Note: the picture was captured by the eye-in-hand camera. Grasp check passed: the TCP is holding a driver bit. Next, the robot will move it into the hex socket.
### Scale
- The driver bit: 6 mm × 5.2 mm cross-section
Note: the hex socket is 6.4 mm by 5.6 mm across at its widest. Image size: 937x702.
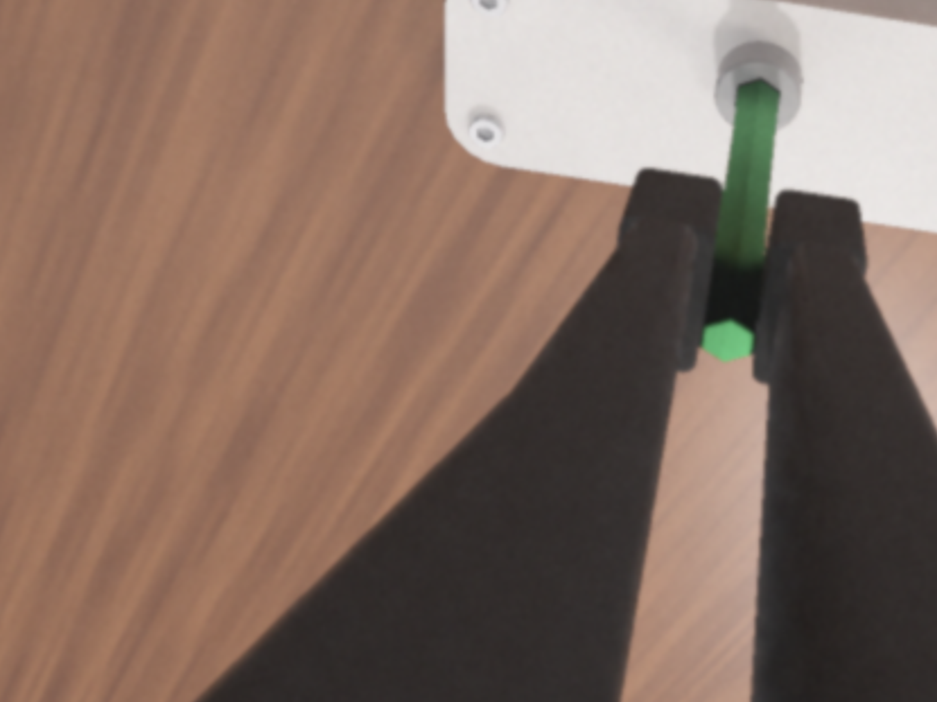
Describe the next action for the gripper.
It's lined up and straight, so slide it straight in.
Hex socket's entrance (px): (757, 99)
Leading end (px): (757, 99)
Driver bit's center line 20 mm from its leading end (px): (746, 191)
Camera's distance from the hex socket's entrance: 16.1 cm
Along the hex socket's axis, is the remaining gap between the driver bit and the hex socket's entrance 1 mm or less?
Yes
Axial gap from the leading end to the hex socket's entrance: 0 mm
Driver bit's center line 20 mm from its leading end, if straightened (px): (746, 191)
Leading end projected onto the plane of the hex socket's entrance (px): (757, 99)
